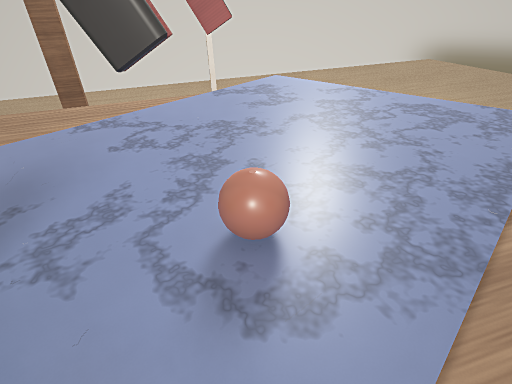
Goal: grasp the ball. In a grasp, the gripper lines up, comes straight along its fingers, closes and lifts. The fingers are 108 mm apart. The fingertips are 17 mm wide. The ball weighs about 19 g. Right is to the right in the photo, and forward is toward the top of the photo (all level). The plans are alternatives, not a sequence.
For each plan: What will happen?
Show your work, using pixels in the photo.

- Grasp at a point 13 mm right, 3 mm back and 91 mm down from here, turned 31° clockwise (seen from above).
Open fingertips: [168, 278] and [289, 176]
Their height above the table: 11 mm
Way in: clear.
The fingers overlap it by 24 mm from their tips.
Width at the pads: 38 mm
Once gripped, the pads press on it head-on.
Weight: about 19 g
Center of mass: [253, 203]
The pads can hold that.
Answer: It's held firmly, and lifts cleanly.

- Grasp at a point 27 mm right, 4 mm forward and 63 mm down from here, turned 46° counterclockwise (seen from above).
Open fingertips: [207, 138] and [354, 205]
Their height above the table: 39 mm
Way in: clear.
The fingers overlap it by 5 mm from their tips.
They meet a corner or a slope.
That's too steep for friction to hold.
Answer: It slips out of the fingers as they lift.

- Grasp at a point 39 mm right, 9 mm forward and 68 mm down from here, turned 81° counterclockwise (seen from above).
Open fingertips: [195, 160] and [389, 176]
Their height above the table: 34 mm
Way in: clear.
The fingers overlap it by 10 mm from their tips.
They meet a corner or a slope.
That's too steep for friction to hold.
Answer: It slips out as the fingers close.

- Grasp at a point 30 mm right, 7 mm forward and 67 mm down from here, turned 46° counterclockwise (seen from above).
Open fingertips: [213, 142] and [358, 209]
Their height above the table: 35 mm
Way in: clear.
The fingers overlap it by 9 mm from their tips.
They meet a corner or a slope.
That's too steep for friction to hold.
Answer: It slips out of the fingers as they lift.

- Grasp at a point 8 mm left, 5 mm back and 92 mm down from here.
Open fingertips: [173, 300] and [219, 174]
Their height above the table: 10 mm
Way in: clear.
Between the pads: nothing. They close 2 mm to the side of it.
Answer: The fingers miss it, and close on air.

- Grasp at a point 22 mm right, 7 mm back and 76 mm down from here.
Open fingertips: [245, 275] and [261, 153]
Their height above the table: 26 mm
Way in: clear.
The fingers overlap it by 15 mm from their tips.
Width at the pads: 37 mm
Once gripped, the pads press on it about 15° from head-on.
Weight: about 19 g
Center of mass: [253, 203]
The pads can hold that.
Answer: It's held firmly, and lifts cleanly.

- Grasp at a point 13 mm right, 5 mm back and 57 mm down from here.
Open fingertips: [218, 233] and [247, 126]
Their height above the table: 45 mm
Way in: clear.
Between the pads: nothing. They close 6 mm short of it.
Answer: The fingers miss it, and close on air.
